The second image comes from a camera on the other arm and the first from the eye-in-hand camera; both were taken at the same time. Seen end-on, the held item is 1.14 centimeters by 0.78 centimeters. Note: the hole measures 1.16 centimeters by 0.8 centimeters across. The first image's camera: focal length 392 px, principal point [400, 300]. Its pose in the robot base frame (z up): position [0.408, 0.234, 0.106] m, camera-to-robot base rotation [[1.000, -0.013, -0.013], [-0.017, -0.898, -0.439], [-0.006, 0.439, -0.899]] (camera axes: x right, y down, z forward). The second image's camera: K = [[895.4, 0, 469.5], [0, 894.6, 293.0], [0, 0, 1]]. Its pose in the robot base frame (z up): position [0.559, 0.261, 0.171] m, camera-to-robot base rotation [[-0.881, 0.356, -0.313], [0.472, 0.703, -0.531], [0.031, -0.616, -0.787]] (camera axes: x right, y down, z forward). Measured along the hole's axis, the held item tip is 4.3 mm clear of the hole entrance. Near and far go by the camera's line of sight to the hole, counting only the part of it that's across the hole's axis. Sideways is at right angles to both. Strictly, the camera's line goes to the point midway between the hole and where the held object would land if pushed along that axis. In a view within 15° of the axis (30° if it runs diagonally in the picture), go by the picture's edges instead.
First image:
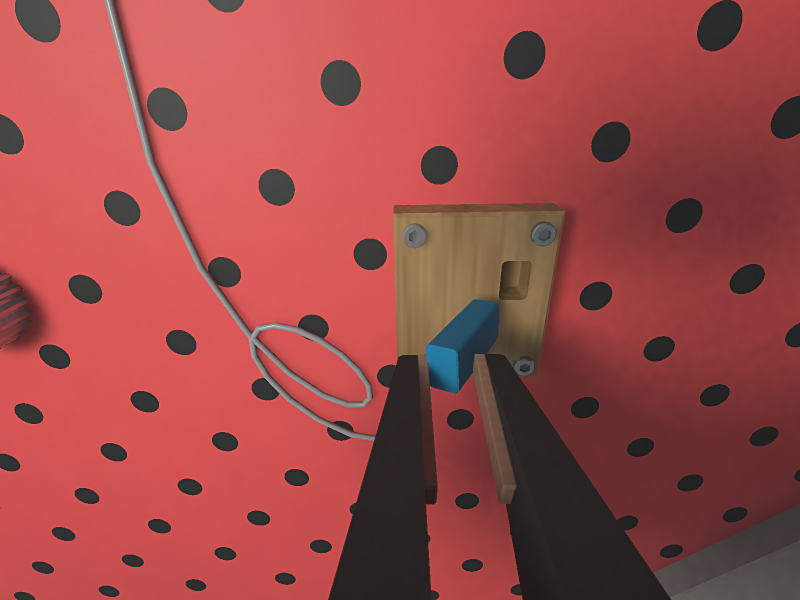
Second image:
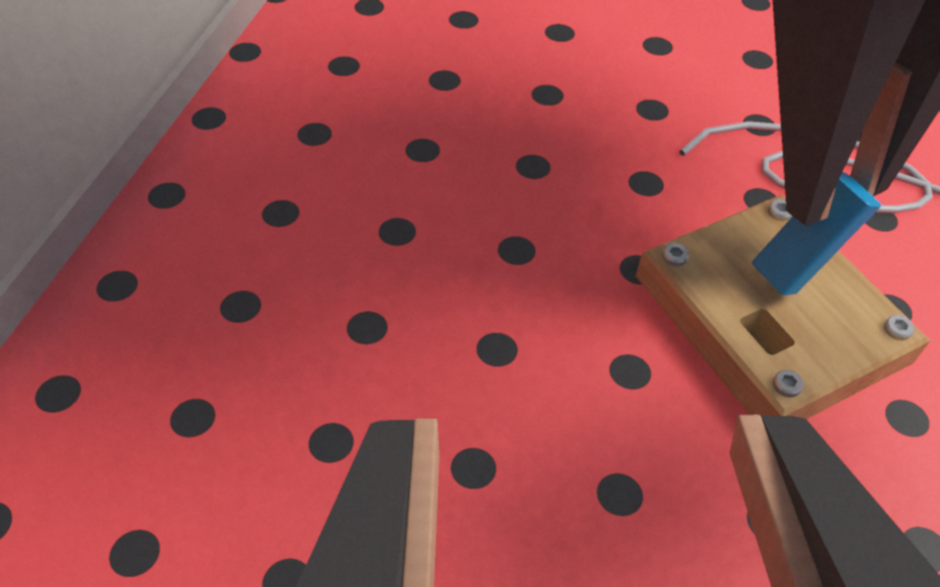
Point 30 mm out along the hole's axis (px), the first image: [552, 338]
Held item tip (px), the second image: [773, 278]
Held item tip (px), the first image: [485, 319]
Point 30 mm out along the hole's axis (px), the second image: [810, 245]
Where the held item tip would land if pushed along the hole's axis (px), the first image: [482, 311]
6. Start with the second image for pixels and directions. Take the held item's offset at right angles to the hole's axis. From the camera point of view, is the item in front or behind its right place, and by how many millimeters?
Behind, 11.9 mm
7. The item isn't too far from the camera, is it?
Yes, it is.
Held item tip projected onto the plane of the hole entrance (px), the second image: [767, 289]
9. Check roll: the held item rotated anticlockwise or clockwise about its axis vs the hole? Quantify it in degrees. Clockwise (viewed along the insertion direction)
Anticlockwise, 5°
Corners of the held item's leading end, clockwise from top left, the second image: [748, 262], [764, 261], [797, 295], [782, 296]
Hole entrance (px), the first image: [514, 280]
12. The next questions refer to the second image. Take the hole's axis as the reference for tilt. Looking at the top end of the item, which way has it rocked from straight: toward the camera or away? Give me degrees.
Away from the camera, 27°
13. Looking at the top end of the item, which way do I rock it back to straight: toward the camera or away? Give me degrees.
Toward the camera, 27°
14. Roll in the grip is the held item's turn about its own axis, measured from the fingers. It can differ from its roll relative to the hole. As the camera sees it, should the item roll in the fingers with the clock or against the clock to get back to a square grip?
with the clock
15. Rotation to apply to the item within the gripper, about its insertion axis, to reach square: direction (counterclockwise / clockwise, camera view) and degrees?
clockwise, 4°
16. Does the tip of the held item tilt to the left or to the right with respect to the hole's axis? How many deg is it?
Left, 16°
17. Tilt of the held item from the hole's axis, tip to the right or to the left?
Left
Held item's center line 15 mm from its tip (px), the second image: [817, 231]
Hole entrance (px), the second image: [767, 331]
